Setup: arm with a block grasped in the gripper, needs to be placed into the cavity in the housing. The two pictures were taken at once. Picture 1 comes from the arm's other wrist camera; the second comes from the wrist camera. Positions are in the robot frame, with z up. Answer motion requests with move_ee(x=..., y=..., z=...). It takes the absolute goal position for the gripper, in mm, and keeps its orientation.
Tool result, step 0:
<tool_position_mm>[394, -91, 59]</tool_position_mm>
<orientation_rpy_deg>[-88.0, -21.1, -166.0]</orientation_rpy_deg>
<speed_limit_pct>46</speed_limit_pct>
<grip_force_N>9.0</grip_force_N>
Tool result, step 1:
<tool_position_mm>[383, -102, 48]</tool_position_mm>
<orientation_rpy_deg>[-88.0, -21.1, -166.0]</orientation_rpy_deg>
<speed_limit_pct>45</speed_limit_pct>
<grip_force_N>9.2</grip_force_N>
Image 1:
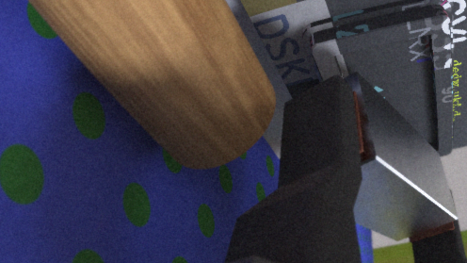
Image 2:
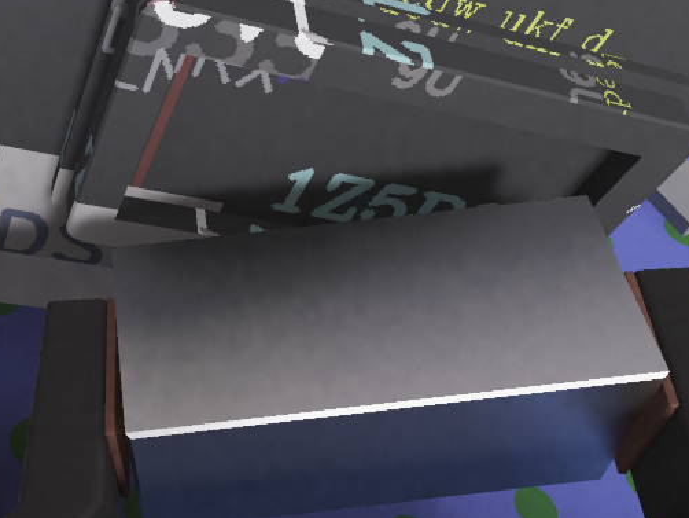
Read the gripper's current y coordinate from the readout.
-102
